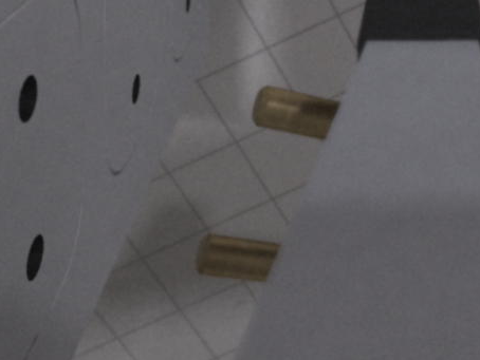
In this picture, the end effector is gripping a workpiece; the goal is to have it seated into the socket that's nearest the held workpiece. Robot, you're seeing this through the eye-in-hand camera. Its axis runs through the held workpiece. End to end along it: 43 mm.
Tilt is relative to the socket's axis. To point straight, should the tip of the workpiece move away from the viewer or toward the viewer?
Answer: away
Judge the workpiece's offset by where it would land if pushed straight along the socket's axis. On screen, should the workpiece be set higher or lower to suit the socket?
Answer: lower
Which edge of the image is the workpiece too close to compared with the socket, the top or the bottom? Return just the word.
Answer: top
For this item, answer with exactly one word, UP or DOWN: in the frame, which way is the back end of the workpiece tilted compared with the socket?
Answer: DOWN
